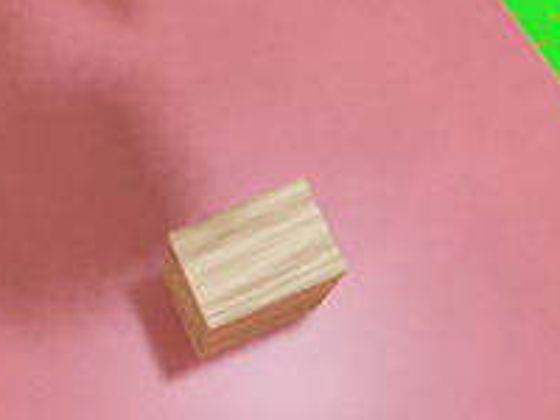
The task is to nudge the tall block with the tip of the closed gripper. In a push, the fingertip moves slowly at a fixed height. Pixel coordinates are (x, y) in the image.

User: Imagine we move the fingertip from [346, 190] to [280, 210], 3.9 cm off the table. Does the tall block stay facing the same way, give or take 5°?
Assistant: No.
